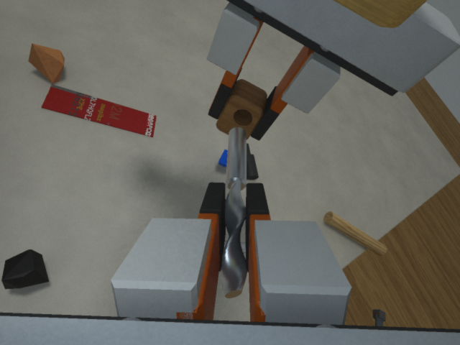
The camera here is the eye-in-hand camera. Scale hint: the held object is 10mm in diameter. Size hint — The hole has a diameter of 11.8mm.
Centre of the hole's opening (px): (242, 118)
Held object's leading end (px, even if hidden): (237, 133)
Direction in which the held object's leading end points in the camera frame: [0.04, -0.74, 0.67]
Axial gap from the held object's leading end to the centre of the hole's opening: 17.2 mm
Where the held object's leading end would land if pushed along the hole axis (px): (242, 117)
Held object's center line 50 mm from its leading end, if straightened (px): (215, 198)
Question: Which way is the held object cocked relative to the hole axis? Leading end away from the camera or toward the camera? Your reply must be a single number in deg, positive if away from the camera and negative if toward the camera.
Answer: -1
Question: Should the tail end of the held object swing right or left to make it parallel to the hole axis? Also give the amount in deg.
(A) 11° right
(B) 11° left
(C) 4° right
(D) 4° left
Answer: B
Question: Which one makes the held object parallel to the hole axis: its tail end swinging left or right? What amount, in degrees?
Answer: Left, 11°
